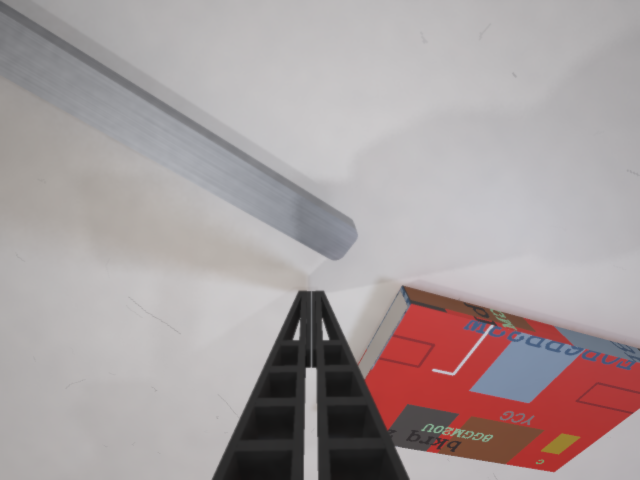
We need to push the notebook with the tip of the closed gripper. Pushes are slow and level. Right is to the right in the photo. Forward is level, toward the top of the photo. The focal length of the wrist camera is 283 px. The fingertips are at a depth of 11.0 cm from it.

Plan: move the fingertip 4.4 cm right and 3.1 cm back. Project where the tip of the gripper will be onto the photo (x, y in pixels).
(411, 353)

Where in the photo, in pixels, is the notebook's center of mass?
(491, 395)

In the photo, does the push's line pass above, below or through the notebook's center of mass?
Through it

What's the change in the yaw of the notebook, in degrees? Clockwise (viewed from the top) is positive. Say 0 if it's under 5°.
0

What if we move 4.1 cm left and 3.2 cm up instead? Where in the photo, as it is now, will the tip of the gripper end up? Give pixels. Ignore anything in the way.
(165, 372)
